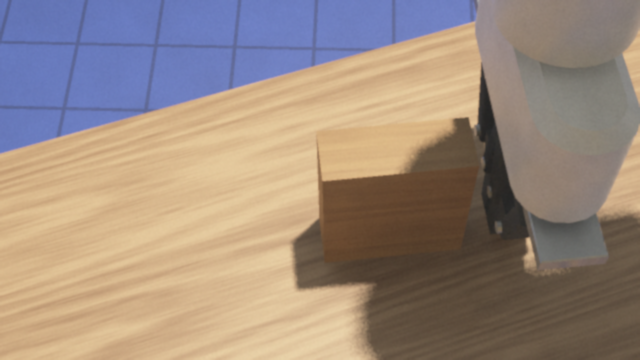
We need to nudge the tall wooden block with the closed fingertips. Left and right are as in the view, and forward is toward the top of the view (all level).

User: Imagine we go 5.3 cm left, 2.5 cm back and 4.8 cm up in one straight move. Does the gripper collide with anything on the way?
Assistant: Yes
